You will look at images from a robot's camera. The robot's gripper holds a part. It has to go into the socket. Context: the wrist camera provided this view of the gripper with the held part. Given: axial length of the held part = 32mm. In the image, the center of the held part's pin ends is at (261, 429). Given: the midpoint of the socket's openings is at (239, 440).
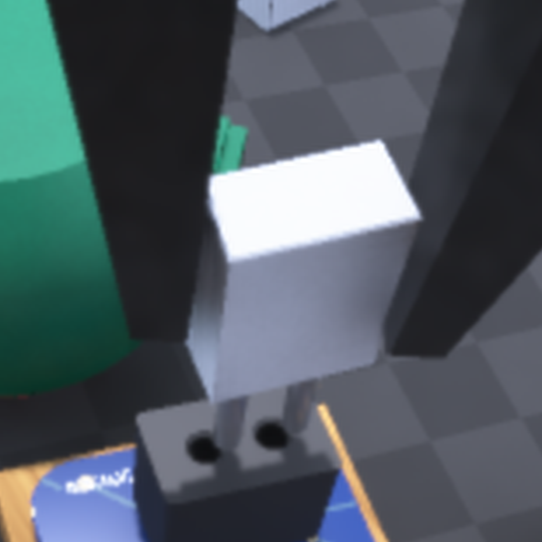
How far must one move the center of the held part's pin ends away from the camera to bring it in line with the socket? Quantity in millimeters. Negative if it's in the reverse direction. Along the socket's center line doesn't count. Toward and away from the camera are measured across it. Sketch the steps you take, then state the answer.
Bottom at (261, 429), socket at (239, 440)
Gap along the axis ≈ 2.7 mm
Pushed straight in, it lands at (257, 445)
Its miss has a component of 1.0 px nearer to the camera
Scale that way ≈ 7.08 px/mm
Offset = 1.0 / 7.08 = 0.1 mm
=> 0.1

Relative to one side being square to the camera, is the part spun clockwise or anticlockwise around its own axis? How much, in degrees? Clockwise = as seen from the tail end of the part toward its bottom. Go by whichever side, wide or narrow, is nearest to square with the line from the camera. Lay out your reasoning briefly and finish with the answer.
Across its bottom, its midline runs from (214, 441) to (307, 418)
Square to the camera, that would run from (212, 420) to (309, 439)
So it's rolled about 30° anticlockwise
=> 30° anticlockwise

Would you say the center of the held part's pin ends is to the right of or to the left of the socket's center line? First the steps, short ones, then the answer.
Bottom at (261, 429), socket at (239, 440)
Gap along the axis ≈ 2.7 mm
Pushed straight in, it lands at (257, 445)
Its miss has a component of 19.1 px to the right
Scale that way ≈ 8.86 px/mm
Offset = 19.1 / 8.86 = 2.2 mm
=> Right

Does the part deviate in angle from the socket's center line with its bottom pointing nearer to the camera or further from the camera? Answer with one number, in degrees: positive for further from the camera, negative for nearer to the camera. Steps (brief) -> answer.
Bottom at (261, 429)
30 mm back along its center line: (304, 214)
If it were straight, that would be at (310, 199)
The difference has a component of 15.8 px nearer to the camera
At about 8.31 px/mm, that's 15.8 / 8.31 = 1.9 mm
Its tail end leans asin(1.9 / 30) = 4° that way, so its bottom points further from the camera
=> 4

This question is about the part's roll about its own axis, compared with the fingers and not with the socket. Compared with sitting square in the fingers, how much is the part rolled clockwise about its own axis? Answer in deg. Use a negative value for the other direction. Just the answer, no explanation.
-19

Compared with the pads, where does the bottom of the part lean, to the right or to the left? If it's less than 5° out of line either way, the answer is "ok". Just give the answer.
ok
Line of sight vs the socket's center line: 39°
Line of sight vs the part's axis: 37°
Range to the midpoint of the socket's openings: 12.5 cm
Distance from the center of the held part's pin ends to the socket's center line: 2.2 mm
